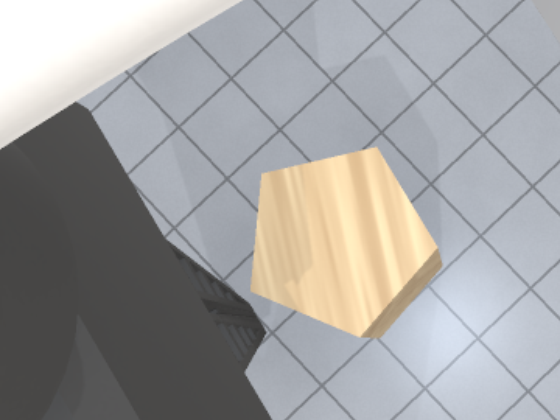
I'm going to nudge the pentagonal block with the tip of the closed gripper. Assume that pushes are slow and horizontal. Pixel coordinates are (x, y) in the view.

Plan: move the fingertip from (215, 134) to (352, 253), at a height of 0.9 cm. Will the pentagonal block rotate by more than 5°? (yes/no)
no
